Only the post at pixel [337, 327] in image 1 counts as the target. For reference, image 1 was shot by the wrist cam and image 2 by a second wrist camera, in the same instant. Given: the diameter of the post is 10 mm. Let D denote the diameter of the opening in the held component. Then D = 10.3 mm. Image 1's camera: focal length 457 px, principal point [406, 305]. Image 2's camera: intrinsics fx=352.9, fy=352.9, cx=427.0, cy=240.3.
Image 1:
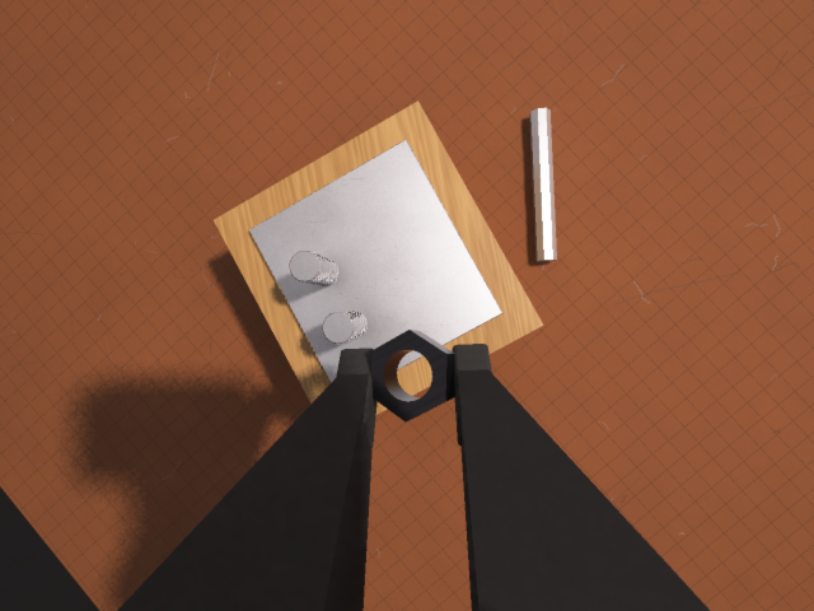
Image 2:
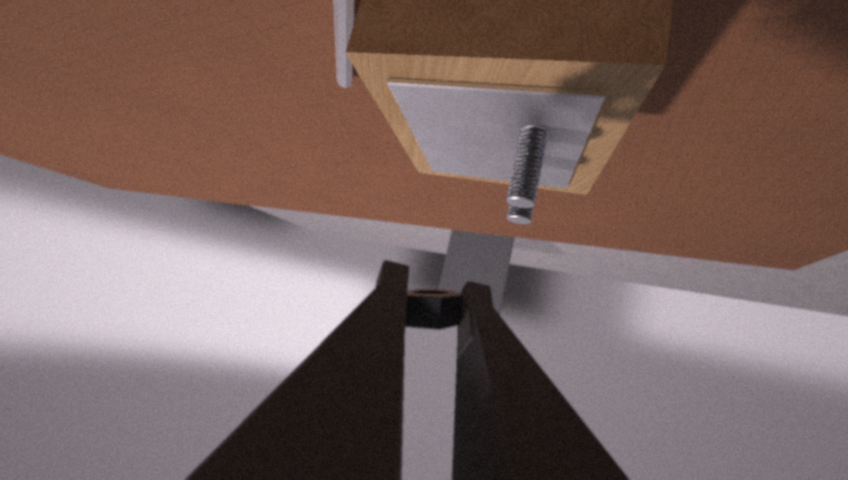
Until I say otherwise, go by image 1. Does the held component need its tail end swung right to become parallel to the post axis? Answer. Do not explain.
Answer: Yes
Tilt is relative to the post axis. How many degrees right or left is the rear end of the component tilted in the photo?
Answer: 14° left.
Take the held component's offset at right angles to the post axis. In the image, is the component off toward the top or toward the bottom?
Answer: Bottom
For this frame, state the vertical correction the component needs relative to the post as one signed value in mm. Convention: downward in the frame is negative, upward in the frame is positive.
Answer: +8.2 mm
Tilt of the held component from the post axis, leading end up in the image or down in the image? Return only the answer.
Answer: Down
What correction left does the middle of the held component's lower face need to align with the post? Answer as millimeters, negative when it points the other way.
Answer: 26.3
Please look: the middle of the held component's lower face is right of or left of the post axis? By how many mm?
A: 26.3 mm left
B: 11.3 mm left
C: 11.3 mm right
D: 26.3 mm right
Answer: D
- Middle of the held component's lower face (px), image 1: [419, 373]
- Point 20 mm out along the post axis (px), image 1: [320, 331]
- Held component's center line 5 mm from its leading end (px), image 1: [412, 374]
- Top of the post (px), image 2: [520, 203]
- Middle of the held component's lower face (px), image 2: [430, 292]
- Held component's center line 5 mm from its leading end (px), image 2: [429, 309]
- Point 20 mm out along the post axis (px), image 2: [509, 260]
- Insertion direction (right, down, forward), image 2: [0.22, -0.96, 0.17]
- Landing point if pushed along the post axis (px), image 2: [457, 172]
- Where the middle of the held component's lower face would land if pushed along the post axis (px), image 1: [424, 355]
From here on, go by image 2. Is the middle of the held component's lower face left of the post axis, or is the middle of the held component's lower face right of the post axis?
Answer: Left
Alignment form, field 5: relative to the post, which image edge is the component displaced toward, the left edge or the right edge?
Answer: Left edge
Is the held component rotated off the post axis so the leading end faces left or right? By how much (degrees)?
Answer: Left, 11°
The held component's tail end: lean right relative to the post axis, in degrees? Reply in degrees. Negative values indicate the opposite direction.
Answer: 11
